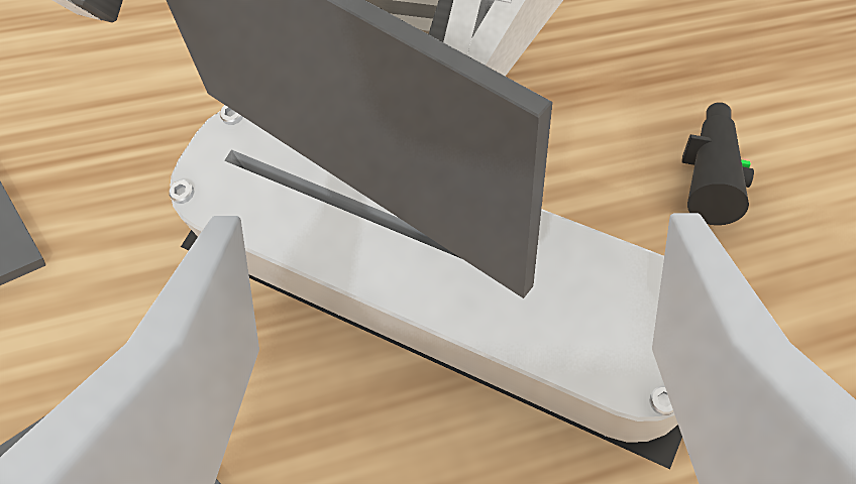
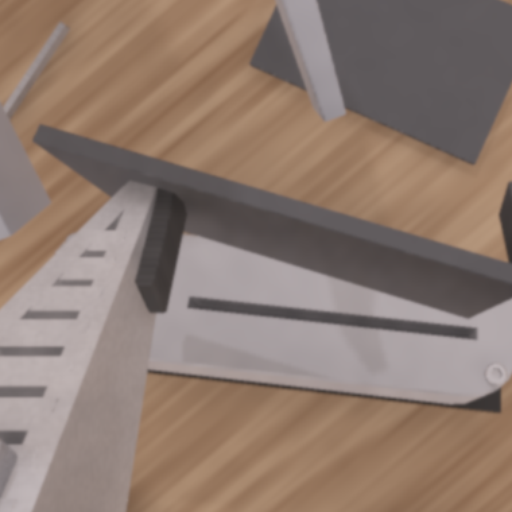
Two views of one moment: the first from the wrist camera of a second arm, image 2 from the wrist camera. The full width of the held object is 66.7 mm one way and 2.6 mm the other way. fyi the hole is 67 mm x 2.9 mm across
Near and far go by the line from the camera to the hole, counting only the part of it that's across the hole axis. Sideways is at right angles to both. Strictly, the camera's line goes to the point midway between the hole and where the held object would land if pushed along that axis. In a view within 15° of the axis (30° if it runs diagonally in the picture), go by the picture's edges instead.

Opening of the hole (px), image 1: [370, 213]
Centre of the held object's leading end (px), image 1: [357, 182]
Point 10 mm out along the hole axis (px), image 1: [360, 190]
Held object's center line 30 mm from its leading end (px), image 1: [326, 56]
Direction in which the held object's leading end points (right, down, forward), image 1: [0.06, 0.49, 0.87]
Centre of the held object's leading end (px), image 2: [302, 261]
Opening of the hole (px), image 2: [331, 317]
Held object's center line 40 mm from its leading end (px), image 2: [277, 209]
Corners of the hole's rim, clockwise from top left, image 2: [189, 296], [477, 327], [477, 340], [187, 308]
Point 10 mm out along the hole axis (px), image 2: [330, 308]
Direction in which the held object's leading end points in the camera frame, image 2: [0.02, 0.26, 0.97]
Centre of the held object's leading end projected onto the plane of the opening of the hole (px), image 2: [309, 294]
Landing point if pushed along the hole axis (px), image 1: [385, 246]

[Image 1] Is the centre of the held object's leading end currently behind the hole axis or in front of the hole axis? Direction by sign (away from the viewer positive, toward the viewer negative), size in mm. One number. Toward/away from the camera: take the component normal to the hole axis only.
-8

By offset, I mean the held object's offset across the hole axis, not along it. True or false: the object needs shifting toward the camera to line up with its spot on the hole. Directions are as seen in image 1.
False

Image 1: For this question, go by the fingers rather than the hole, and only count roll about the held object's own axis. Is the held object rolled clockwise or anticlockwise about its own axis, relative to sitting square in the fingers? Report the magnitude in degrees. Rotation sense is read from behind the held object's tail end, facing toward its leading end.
Clockwise, 17°

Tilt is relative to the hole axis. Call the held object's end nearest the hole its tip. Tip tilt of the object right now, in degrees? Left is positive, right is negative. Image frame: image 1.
+6°

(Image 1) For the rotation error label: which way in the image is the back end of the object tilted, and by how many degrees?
Right, 6°

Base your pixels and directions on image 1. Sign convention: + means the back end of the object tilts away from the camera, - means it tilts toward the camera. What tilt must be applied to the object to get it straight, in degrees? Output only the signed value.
-4

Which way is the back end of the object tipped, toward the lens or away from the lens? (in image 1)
Away from the lens

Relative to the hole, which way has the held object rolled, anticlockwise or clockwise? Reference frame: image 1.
Clockwise

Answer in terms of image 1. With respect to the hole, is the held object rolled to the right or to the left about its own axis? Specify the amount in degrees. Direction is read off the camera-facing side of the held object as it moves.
Left, 11°

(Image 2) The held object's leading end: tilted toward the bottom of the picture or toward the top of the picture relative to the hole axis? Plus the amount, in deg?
Up, 7°

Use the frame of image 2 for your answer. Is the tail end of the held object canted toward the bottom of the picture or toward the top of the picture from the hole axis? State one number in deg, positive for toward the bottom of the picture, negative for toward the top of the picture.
7
